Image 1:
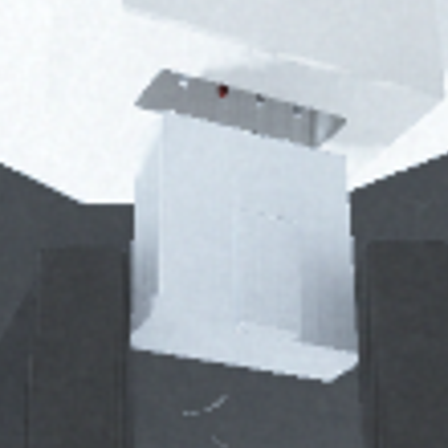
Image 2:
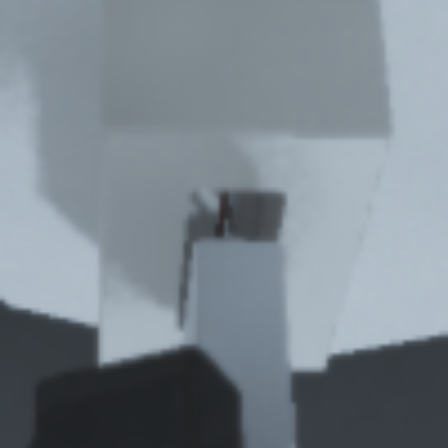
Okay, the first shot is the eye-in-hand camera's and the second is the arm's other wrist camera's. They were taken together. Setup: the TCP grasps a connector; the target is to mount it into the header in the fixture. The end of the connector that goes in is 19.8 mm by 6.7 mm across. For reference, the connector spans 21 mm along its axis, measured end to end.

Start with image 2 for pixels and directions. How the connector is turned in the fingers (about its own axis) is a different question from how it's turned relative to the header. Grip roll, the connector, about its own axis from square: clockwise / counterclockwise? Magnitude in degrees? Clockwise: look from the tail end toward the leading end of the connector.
28° clockwise

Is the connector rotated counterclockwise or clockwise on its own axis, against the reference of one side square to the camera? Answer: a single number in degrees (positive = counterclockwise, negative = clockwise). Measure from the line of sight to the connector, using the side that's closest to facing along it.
-6

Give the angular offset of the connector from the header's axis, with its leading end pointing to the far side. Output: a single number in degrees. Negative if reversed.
0
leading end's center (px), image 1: [242, 148]
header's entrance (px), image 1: [241, 112]
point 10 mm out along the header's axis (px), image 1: [242, 202]
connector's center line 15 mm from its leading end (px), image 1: [245, 290]
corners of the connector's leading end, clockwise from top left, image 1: [162, 107], [348, 154], [314, 185], [133, 142]
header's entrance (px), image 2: [227, 266]
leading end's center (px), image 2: [227, 310]
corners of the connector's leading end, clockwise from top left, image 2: [193, 237], [284, 239], [257, 373], [178, 372]
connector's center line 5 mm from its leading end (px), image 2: [229, 365]
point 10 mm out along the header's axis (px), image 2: [231, 374]
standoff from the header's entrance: 4.1 mm
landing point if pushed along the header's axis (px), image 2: [226, 266]
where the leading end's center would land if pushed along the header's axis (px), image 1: [241, 112]
